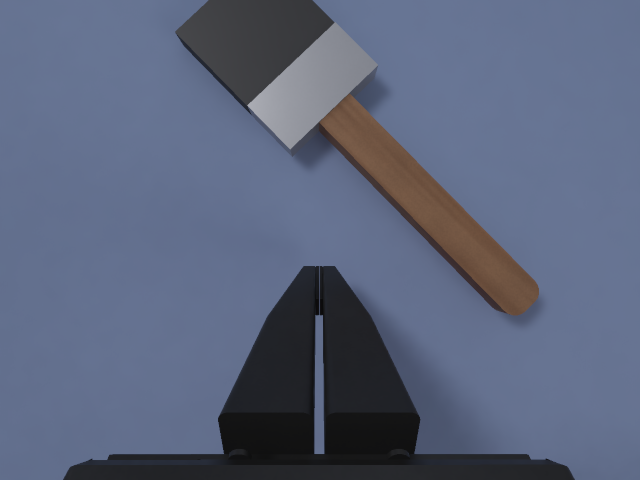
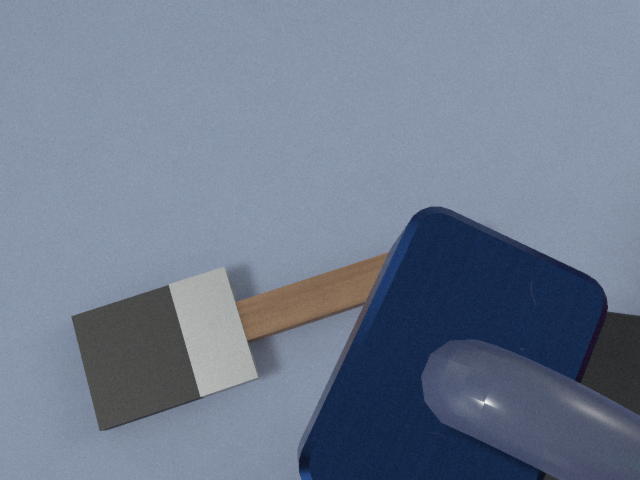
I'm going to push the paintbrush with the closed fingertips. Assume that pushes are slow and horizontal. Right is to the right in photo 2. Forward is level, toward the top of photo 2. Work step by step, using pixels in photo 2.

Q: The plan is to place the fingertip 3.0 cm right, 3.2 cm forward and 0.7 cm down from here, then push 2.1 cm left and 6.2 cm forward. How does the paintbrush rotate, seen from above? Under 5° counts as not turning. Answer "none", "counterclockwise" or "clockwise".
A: Center of mass: (244, 322)
Path: (441, 332) to (392, 200)
Looking along the push, its line passes 8.3 cm right of the center of mass.
Pushing on the right turns it counterclockwise.
Answer: counterclockwise
